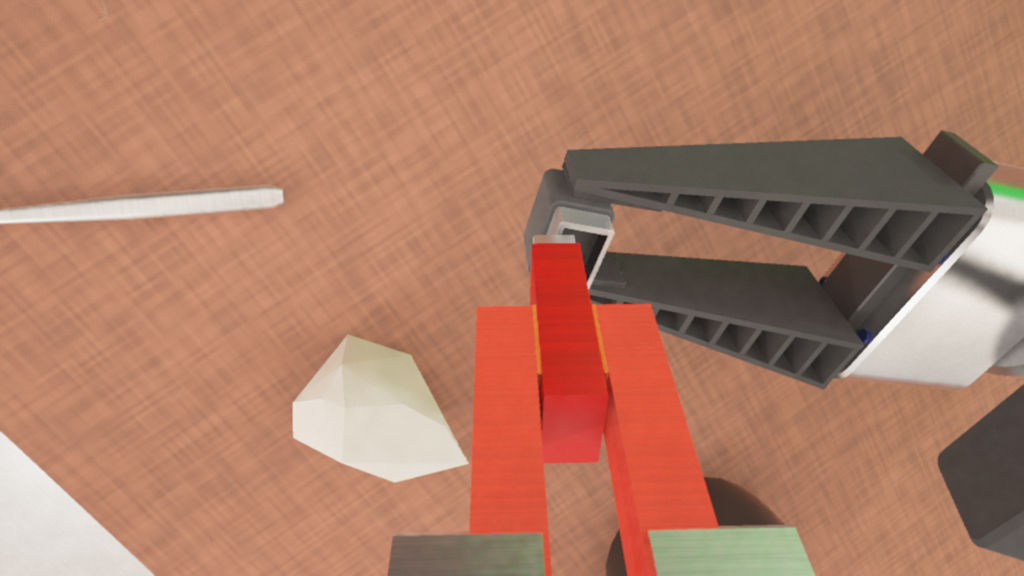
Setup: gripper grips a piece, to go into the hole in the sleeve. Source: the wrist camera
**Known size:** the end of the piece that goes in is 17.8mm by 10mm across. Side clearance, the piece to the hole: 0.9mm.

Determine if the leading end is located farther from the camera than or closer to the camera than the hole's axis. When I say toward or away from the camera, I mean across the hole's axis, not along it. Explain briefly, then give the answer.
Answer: Leading end at (551, 262), hole at (574, 261)
Gap along the axis ≈ 1.5 mm
Pushed straight in, it lands at (551, 258)
Its miss has a component of 7.6 px closer to the camera
Scale that way ≈ 2.97 px/mm
Offset = 7.6 / 2.97 = 2.6 mm
Answer: closer
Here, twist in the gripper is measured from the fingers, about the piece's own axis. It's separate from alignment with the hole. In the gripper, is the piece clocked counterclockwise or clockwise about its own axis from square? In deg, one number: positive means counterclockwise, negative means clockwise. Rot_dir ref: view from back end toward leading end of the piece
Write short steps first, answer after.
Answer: Across its leading end, its midline runs from (533, 262) to (570, 262)
Square in the fingers, that would run from (533, 262) to (570, 262)
So it's rolled about 0°
Answer: 0
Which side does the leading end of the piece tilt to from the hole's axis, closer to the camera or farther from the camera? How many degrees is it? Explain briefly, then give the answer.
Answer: If it were straight, the piece would be seen about 40° from end-on
It's seen about 37° from end-on
Its back end leans 40 - 37 = 3° closer to the camera, so its leading end points farther from the camera
Answer: 3° farther
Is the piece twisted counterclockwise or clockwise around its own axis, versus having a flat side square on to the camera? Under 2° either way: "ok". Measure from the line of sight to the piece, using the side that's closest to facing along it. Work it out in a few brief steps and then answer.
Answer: Across its leading end, its midline runs from (533, 262) to (570, 262)
Square to the camera, that would run from (533, 264) to (570, 260)
So it's rolled about 8° clockwise
Answer: clockwise
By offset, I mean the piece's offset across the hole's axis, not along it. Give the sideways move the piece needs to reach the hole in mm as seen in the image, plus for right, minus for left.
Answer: +5.6 mm
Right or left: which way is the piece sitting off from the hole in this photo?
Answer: left
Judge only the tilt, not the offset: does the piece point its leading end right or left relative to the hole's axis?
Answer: right
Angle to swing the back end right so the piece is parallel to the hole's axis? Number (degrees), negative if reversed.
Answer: 2
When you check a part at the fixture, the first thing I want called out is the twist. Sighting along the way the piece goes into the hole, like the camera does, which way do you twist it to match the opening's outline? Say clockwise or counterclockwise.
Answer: clockwise
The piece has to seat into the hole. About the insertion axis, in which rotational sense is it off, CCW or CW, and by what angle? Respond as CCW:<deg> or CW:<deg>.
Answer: CCW:15
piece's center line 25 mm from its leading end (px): (560, 329)
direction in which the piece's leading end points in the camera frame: [-0.02, -0.63, 0.77]
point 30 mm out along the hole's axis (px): (593, 345)
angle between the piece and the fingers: 0°
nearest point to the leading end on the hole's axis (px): (574, 265)
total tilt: 3°
